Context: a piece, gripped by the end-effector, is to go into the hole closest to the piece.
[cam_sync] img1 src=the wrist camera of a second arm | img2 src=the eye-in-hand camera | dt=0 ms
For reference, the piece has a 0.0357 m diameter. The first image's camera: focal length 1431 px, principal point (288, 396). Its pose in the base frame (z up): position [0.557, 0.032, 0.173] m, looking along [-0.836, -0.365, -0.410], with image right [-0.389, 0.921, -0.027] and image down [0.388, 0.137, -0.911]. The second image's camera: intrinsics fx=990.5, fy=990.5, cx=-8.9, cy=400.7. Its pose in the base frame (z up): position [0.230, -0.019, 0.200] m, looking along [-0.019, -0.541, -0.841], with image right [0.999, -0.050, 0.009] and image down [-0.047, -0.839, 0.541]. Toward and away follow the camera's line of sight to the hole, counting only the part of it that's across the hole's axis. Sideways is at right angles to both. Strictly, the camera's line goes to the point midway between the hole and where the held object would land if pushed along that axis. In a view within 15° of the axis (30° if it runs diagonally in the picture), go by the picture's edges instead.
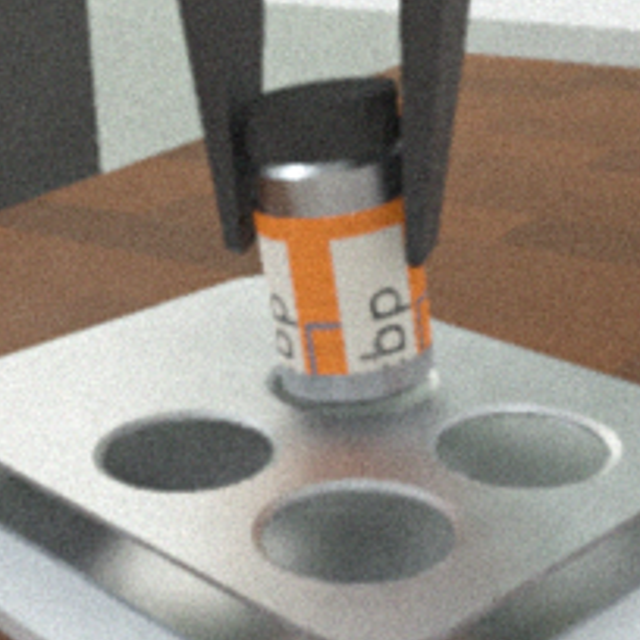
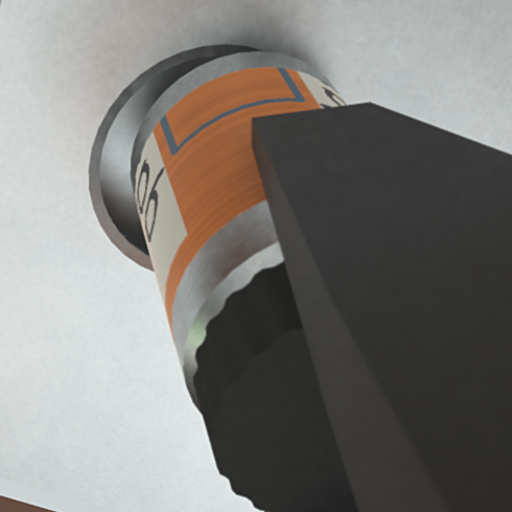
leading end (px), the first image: (359, 379)
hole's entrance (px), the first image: (351, 379)
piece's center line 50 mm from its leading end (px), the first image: (329, 171)
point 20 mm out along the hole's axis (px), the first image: (350, 301)
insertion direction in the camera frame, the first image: [0.03, 0.91, 0.41]
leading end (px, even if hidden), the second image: (236, 153)
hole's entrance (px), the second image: (209, 169)
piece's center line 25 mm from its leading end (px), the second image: (272, 230)
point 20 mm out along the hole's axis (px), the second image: (235, 214)
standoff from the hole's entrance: 2 mm
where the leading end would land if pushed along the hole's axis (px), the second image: (233, 149)
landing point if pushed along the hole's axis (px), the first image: (359, 387)
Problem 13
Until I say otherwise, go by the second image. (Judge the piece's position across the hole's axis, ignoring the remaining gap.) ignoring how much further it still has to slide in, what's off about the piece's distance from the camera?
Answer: it's too close
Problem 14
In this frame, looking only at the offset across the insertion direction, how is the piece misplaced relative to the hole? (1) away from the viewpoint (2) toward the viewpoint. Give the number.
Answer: 2
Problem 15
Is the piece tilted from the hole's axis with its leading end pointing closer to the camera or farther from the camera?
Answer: closer
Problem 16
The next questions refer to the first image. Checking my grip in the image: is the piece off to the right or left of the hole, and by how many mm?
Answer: Right, 2 mm
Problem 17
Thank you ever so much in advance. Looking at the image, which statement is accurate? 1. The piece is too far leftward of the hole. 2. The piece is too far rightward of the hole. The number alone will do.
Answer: 2
